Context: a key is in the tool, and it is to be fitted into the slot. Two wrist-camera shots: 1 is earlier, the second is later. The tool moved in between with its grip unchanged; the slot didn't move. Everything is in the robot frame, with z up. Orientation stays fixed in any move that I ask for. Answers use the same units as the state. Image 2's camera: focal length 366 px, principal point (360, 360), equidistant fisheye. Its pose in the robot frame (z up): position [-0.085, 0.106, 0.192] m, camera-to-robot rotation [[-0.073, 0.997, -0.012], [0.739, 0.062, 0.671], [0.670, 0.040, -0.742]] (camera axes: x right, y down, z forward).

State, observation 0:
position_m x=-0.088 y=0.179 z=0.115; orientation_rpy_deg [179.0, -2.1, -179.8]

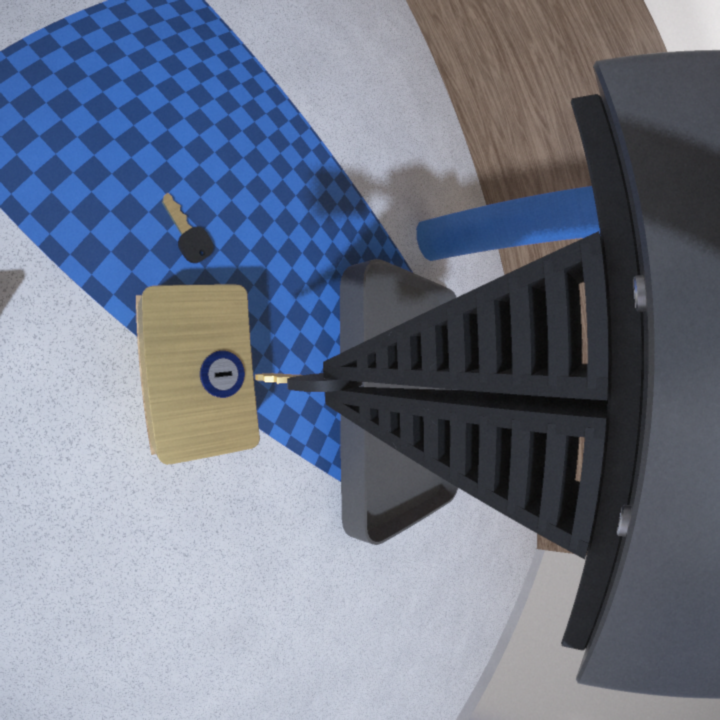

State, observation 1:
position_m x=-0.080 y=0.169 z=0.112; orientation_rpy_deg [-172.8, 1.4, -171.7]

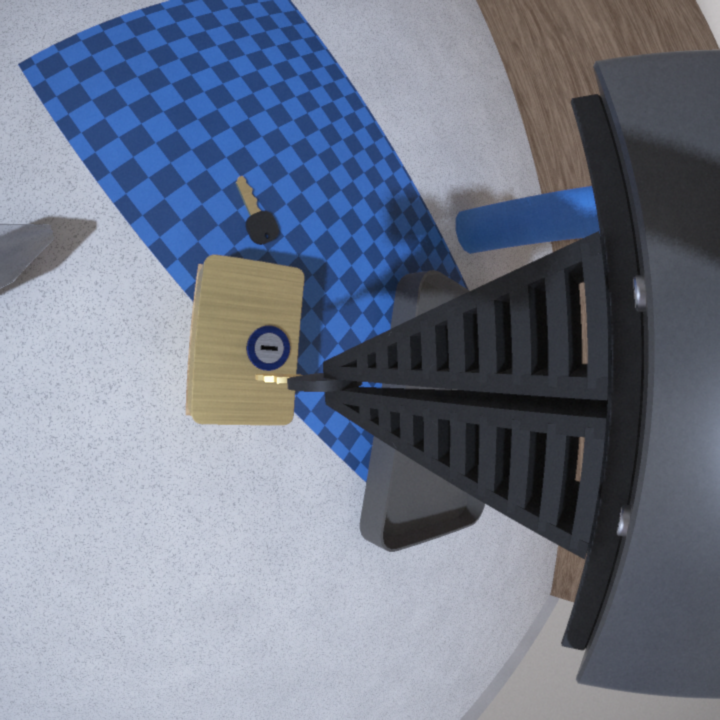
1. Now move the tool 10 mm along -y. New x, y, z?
x=-0.080 y=0.159 z=0.112

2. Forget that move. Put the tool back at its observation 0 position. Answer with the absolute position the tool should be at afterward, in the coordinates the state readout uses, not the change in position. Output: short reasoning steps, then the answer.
Now at x=-0.080 y=0.169 z=0.112
Move by x=-0.008 y=0.010 z=0.003
x: -0.080 - 0.008 = -0.088
y: 0.169 + 0.010 = 0.179
z: 0.112 + 0.003 = 0.115
Final answer: x=-0.088 y=0.179 z=0.115

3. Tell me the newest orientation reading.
[-172.8, 1.4, -171.7]
